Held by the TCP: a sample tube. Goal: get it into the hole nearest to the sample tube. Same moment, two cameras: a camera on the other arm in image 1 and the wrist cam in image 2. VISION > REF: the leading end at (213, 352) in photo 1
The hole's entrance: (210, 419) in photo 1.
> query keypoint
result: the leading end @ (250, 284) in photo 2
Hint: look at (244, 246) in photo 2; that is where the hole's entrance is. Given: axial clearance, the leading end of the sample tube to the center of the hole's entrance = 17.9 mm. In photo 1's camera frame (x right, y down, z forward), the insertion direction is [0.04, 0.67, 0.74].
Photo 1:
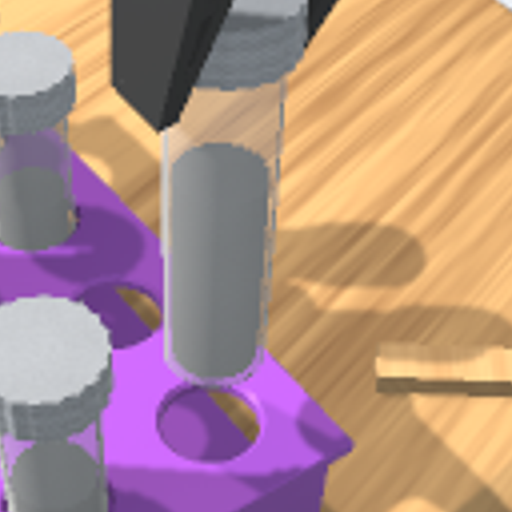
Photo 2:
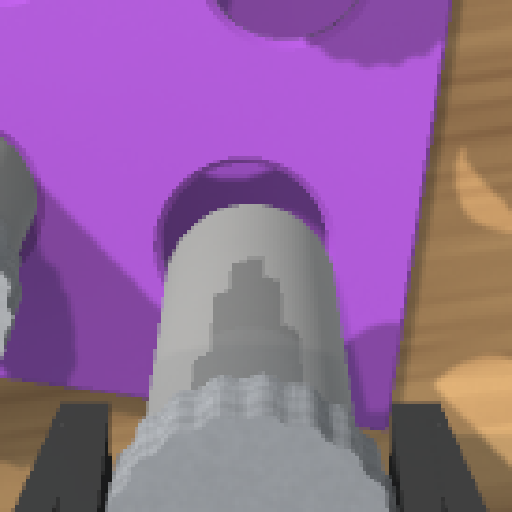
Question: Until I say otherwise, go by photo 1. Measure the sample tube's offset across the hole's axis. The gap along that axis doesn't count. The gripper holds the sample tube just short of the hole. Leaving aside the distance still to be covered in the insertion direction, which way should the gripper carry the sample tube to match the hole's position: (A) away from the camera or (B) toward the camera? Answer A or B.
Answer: B
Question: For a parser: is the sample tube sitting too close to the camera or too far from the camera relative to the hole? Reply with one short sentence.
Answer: It is too far from the camera.
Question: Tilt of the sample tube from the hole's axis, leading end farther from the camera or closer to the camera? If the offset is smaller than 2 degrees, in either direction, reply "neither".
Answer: neither
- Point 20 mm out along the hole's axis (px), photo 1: (213, 348)
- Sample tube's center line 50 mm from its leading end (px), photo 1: (222, 125)
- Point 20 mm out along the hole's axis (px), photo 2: (244, 295)
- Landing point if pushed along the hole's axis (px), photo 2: (250, 241)
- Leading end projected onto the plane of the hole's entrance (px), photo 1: (211, 415)
